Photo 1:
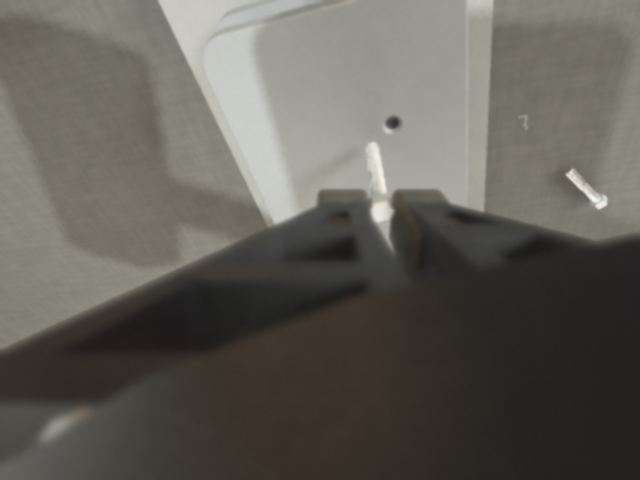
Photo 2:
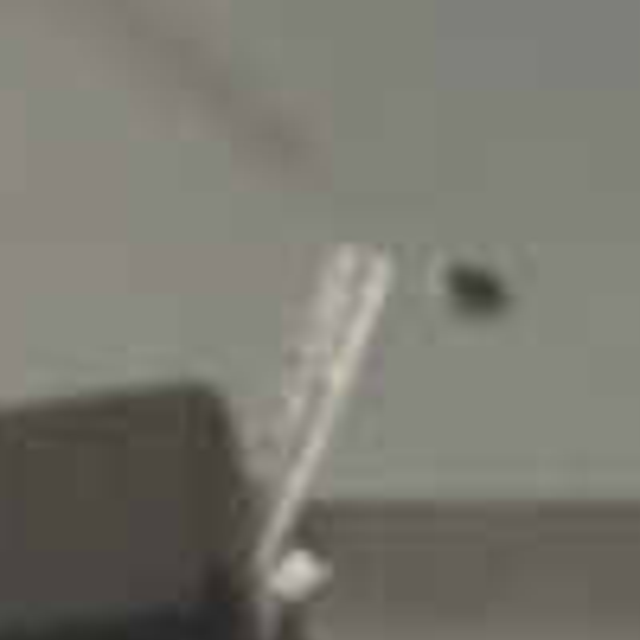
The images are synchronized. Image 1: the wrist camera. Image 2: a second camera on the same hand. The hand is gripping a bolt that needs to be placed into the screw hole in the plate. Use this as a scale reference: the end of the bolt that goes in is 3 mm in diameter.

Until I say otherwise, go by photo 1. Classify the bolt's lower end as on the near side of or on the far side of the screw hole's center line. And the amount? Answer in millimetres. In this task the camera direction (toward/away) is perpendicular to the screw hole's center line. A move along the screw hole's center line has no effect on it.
Far side, 3.1 mm
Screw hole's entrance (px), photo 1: (392, 124)
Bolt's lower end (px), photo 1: (372, 147)
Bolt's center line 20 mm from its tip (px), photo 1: (380, 204)
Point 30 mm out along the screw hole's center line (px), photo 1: (412, 212)
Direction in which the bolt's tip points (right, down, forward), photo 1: [0.00, -0.70, 0.71]
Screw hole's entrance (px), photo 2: (469, 294)
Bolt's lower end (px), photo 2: (358, 265)
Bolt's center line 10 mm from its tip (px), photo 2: (295, 418)
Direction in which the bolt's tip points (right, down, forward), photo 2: [0.35, -0.64, 0.69]
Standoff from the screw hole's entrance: 2.8 mm
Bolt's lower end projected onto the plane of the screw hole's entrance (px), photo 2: (375, 225)
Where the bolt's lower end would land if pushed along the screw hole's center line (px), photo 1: (371, 141)
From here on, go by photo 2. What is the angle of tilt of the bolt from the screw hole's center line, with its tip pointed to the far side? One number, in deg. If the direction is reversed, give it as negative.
0
